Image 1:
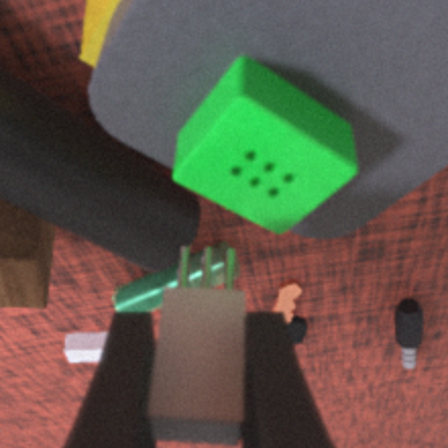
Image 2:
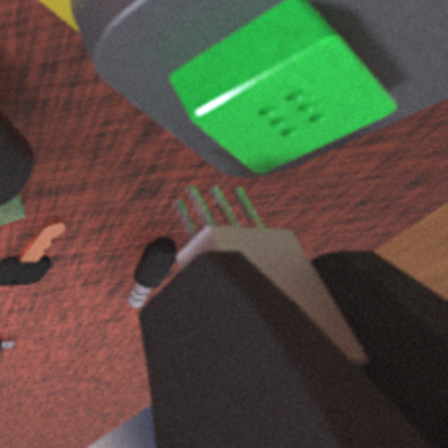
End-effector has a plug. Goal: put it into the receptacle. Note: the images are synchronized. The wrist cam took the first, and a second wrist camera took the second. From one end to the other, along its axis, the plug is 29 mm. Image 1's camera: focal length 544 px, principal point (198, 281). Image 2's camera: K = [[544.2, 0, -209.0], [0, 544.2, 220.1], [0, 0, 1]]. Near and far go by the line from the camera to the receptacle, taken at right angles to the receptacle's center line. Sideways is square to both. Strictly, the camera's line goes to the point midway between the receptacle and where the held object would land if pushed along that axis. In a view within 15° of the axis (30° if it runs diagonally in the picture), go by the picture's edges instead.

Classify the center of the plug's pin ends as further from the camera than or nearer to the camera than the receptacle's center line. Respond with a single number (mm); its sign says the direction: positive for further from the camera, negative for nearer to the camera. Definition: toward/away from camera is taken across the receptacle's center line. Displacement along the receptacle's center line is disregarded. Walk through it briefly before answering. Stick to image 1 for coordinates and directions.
Image 1: tip at (208, 257), receptacle at (263, 175)
Image 2: tip at (207, 196), receptacle at (292, 114)
Let g be the gap along the axis, d the offset away from image 1's camera, and s the offset to the right in image 1
s ≈ -7.9 mm
In image 1 it looks 12.3 mm out along the axis: 0.67 g + 0.74 d + 0.05 s = 12.3
In image 2 it looks -13.9 mm across the axis (right is positive): -0.77 d + 0.64 s = -13.9
Solving: g = 6.3 mm, d = 11.5 mm
Answer: 11.5

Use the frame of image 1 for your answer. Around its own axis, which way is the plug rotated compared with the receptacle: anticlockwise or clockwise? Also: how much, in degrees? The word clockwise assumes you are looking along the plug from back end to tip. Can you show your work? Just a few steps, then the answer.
Across its tip, its midline runs from (182, 255) to (233, 258)
Matched to the receptacle, that would run from (186, 247) to (228, 266)
So it's rolled about 33° anticlockwise
Answer: 33° anticlockwise
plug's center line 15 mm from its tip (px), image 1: (201, 339)
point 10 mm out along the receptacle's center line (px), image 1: (263, 226)
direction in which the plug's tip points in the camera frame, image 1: [0.07, -0.80, 0.60]
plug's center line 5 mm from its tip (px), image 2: (219, 221)
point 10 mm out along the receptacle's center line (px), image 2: (328, 165)
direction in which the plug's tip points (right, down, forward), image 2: [0.07, -0.80, 0.60]
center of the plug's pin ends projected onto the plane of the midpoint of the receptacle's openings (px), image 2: (192, 166)
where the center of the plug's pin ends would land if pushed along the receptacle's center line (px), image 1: (210, 227)

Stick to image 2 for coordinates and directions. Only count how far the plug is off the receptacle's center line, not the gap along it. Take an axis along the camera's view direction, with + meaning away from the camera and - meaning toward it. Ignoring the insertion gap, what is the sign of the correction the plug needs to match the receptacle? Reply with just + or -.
-

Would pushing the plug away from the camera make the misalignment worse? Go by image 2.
Yes
